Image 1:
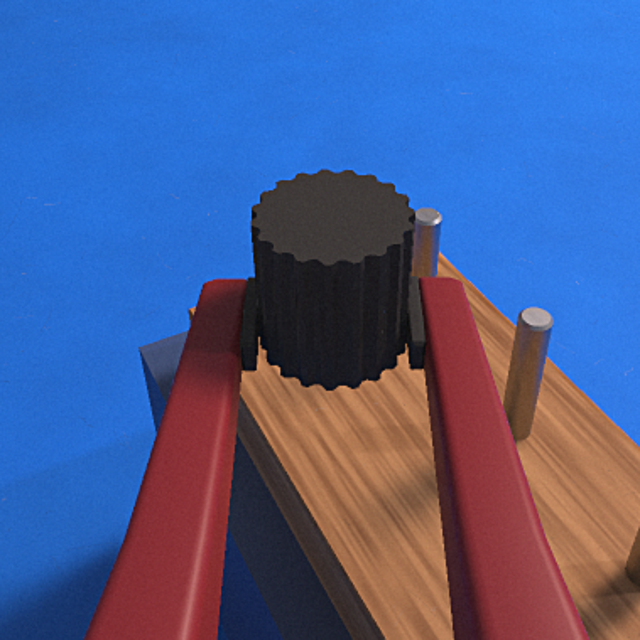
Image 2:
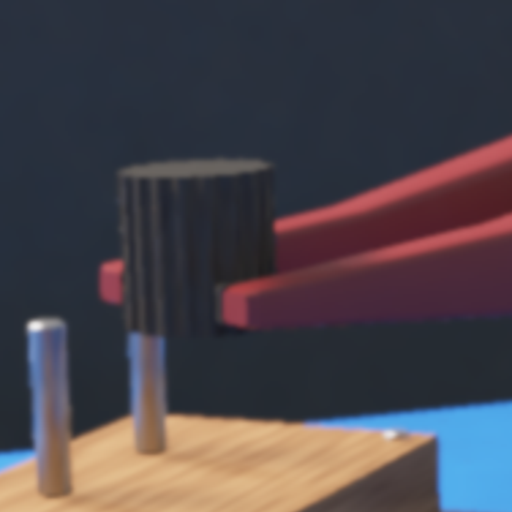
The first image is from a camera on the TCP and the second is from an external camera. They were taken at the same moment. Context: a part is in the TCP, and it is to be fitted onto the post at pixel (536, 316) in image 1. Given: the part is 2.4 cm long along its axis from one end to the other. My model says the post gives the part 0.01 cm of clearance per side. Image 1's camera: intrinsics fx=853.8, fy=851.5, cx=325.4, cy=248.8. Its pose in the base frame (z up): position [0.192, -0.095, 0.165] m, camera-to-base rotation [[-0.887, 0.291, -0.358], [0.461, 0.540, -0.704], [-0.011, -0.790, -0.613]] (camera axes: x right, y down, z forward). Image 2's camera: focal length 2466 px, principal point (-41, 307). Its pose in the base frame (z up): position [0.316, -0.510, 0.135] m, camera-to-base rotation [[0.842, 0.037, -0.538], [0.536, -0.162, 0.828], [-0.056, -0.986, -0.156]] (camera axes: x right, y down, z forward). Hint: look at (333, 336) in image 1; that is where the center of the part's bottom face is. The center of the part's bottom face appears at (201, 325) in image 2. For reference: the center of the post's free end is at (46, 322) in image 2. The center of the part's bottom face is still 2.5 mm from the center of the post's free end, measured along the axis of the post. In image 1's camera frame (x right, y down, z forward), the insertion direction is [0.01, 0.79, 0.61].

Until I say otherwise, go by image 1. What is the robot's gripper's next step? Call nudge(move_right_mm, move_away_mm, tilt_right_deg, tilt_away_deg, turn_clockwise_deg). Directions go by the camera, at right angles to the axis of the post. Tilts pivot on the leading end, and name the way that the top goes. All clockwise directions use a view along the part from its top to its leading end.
nudge(32.0, 12.3, 0, 0, 0)
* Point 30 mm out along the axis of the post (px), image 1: (565, 162)
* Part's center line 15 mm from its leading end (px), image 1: (333, 262)
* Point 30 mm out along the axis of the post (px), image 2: (37, 137)
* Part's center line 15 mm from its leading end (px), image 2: (197, 226)
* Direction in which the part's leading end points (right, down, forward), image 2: [0.06, 0.99, 0.16]
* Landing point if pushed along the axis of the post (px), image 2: (202, 341)
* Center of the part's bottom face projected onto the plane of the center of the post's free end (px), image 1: (333, 347)
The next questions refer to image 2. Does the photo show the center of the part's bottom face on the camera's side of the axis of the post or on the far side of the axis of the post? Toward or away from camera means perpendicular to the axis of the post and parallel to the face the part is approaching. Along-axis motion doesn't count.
Camera's side
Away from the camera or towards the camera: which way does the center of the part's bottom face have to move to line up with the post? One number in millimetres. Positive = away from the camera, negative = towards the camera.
24.3
